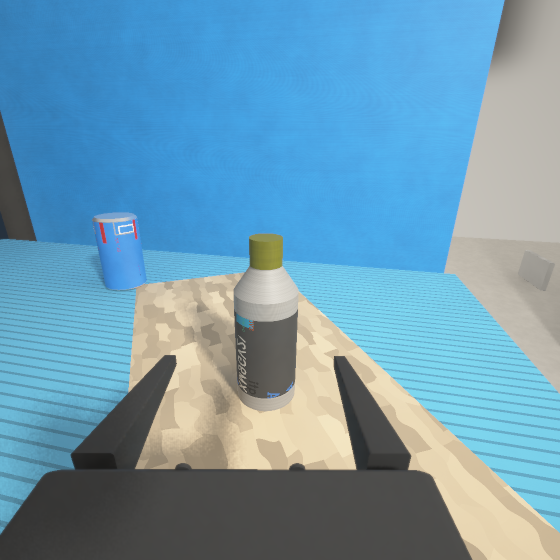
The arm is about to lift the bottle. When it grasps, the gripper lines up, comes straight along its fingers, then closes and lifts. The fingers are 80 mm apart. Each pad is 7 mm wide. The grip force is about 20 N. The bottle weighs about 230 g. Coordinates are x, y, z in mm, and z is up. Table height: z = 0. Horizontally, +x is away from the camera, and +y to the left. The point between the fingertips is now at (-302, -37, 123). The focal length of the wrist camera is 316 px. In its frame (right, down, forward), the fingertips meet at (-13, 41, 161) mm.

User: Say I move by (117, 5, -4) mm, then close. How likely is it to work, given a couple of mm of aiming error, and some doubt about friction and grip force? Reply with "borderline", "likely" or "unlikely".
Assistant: borderline

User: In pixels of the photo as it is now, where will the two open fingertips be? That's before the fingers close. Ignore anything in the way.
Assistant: (212, 279) and (306, 280)
